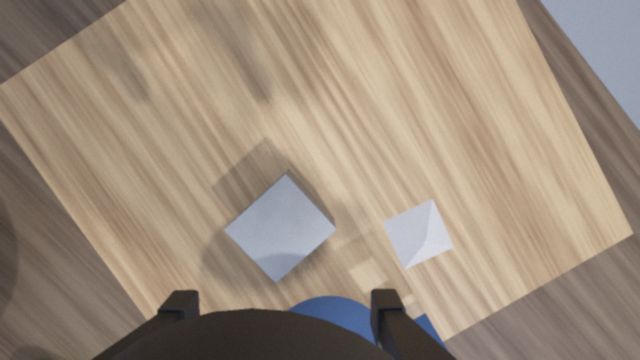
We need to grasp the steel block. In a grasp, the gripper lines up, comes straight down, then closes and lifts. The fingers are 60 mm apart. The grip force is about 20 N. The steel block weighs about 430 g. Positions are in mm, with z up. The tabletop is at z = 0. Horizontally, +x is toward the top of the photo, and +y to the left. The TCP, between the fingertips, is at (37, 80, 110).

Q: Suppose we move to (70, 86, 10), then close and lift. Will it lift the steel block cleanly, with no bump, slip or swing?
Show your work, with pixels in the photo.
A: Open fingertips: (237, 176) and (336, 176)
Their height above the table: 10 mm
Way in: clear.
The fingers overlap it by 18 mm from their tips.
They meet a corner or a slope.
That's too steep for friction to hold.
Answer: No
